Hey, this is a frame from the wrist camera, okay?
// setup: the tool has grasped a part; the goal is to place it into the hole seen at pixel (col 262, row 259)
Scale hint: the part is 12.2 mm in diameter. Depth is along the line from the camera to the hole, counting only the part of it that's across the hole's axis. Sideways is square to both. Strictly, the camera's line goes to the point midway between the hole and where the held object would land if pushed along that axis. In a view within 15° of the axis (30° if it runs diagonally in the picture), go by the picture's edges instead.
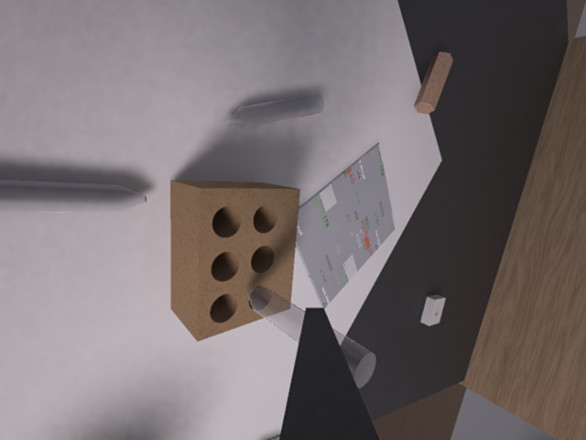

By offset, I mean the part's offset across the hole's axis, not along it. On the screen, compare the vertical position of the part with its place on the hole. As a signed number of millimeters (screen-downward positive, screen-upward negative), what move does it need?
-17.5 mm

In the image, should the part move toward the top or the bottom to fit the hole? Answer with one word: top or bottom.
top

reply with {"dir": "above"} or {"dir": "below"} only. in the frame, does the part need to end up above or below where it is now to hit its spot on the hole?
{"dir": "above"}
